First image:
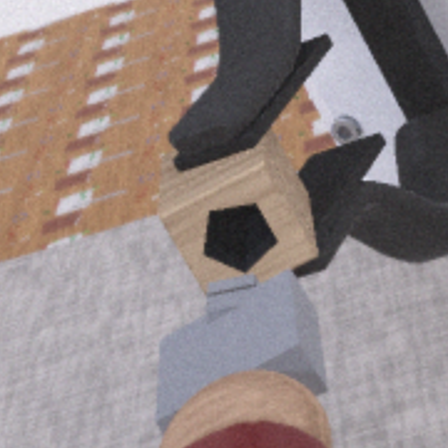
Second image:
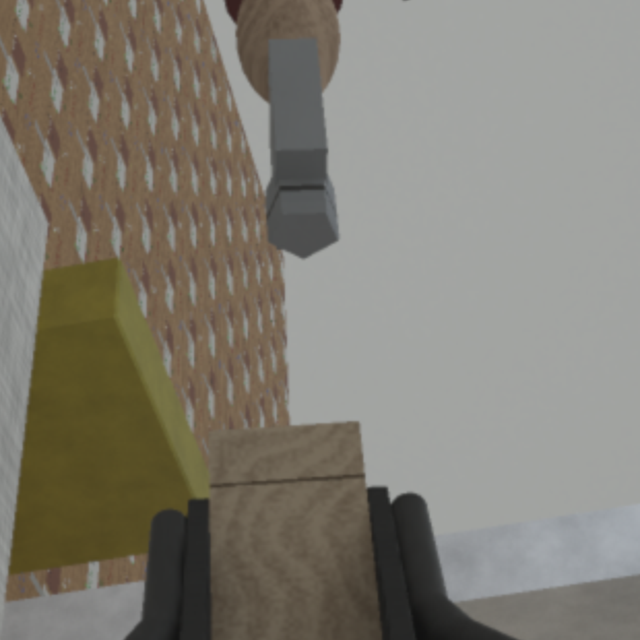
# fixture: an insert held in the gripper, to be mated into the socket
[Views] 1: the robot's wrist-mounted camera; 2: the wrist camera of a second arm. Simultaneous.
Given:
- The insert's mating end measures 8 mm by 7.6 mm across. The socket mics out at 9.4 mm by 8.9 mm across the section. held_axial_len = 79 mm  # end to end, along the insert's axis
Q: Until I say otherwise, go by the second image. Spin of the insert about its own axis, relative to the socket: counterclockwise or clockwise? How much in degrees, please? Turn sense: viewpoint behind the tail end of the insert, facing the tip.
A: Counterclockwise, 2 deg

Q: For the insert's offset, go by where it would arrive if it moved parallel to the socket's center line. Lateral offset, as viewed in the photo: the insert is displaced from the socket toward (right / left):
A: Right

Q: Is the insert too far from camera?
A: No

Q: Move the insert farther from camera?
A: Yes
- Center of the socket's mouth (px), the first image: [238, 237]
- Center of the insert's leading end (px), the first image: [237, 305]
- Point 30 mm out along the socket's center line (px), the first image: [242, 334]
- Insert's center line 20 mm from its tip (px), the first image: [241, 384]
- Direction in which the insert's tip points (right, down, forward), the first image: [-0.08, -0.33, 0.94]
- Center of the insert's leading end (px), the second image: [304, 234]
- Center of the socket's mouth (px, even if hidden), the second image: [286, 470]
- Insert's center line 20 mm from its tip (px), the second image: [294, 115]
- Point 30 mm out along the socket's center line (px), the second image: [273, 248]
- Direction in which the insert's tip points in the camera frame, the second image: [0.07, 0.68, -0.73]
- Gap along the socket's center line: 3.06 cm
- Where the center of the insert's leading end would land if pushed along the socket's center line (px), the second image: [322, 459]
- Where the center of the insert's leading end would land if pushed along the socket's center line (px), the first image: [233, 209]
